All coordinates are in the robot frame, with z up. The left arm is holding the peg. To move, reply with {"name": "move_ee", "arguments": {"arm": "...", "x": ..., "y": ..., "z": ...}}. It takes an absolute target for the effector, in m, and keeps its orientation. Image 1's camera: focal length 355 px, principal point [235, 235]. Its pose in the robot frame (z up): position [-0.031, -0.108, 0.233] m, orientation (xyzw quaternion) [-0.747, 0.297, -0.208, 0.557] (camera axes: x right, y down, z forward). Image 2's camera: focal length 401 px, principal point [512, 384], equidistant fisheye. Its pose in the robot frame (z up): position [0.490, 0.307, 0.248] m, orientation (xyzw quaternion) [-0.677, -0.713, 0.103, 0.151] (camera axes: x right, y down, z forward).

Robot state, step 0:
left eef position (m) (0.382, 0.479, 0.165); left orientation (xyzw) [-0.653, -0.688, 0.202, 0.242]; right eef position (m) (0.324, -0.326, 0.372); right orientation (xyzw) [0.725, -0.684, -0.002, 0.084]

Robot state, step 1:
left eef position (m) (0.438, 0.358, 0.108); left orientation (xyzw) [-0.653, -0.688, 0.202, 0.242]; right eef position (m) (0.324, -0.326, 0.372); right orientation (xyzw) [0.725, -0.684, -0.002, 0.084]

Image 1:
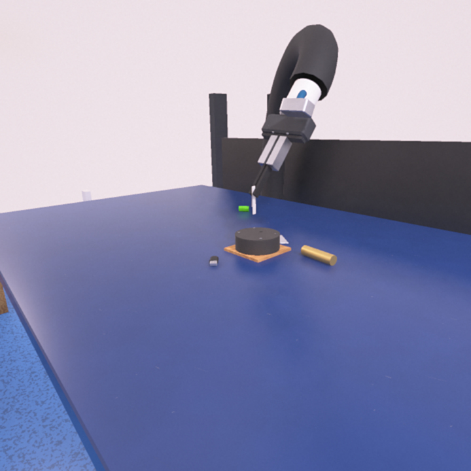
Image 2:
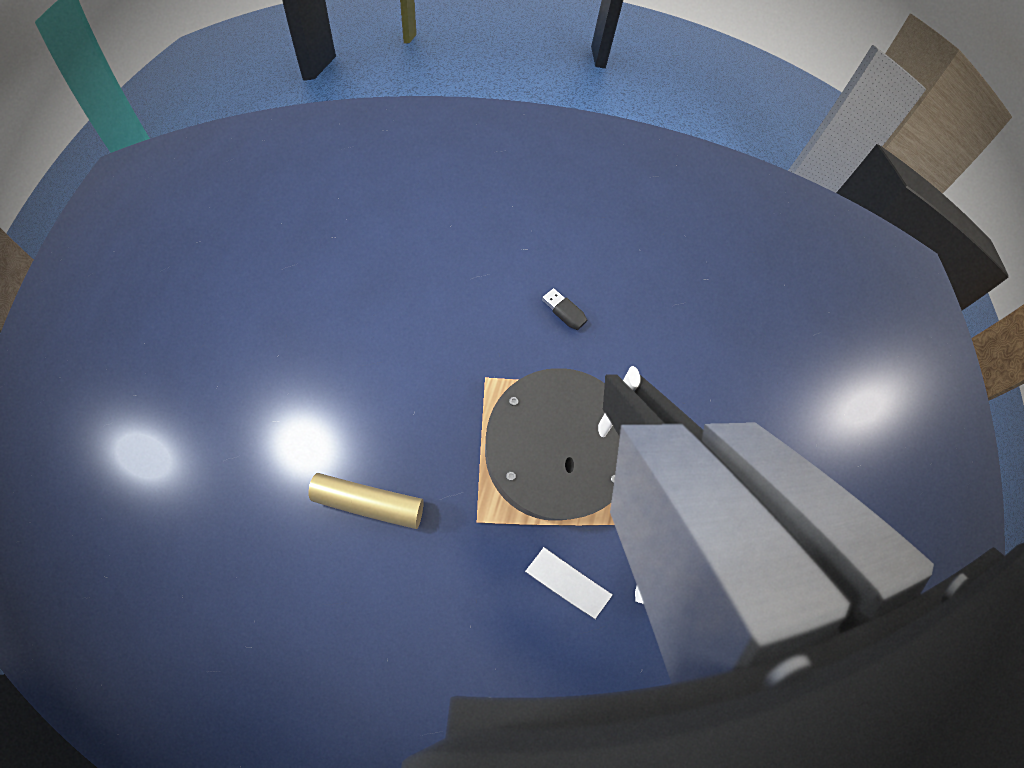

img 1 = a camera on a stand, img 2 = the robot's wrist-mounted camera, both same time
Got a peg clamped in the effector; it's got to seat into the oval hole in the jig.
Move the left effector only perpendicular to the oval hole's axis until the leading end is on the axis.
{"name": "move_ee", "arguments": {"arm": "left", "x": 0.449, "y": 0.350, "z": 0.108}}

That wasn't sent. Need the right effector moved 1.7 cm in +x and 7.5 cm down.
{"name": "move_ee", "arguments": {"arm": "right", "x": 0.341, "y": -0.326, "z": 0.297}}
